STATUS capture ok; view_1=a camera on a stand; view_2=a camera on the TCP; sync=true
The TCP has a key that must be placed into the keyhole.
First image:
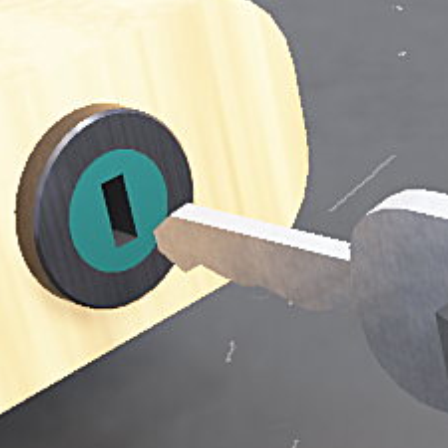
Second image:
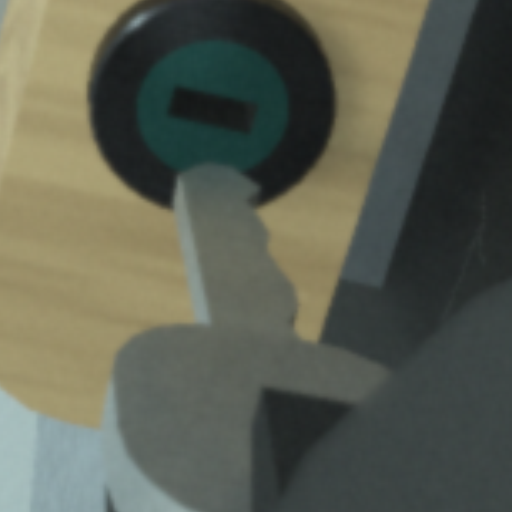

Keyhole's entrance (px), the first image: (119, 211)
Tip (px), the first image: (164, 234)
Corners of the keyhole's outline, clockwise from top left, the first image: (100, 184), (122, 172), (137, 237), (116, 248)
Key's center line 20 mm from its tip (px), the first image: (316, 273)
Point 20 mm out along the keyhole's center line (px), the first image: (252, 253)
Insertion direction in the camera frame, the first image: [-0.80, -0.29, 0.52]
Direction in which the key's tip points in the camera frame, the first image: [-0.85, -0.26, 0.45]
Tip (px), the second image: (215, 179)
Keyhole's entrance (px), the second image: (212, 109)
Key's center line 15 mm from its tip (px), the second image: (238, 272)
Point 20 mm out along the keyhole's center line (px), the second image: (232, 241)
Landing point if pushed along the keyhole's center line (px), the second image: (207, 124)
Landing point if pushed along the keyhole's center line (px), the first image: (108, 216)
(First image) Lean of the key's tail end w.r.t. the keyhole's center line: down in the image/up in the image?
Up
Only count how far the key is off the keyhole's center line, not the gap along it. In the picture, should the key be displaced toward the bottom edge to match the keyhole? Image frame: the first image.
No
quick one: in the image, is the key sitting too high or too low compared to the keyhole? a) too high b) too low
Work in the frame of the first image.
b
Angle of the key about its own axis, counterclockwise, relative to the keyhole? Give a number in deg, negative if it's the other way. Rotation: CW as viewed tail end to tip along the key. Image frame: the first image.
3
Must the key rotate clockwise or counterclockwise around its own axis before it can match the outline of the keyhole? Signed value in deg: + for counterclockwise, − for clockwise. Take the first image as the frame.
-3
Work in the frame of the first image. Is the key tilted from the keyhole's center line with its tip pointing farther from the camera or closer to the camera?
Closer
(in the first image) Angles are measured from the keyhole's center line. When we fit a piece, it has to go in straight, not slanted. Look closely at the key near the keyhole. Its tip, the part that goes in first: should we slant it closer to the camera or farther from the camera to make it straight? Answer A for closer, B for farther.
B
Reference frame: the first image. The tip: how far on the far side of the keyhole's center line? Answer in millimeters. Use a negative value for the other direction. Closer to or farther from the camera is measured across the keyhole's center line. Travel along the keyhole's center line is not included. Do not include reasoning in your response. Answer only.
-1
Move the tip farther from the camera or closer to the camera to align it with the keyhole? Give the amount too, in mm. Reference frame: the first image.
1 mm farther
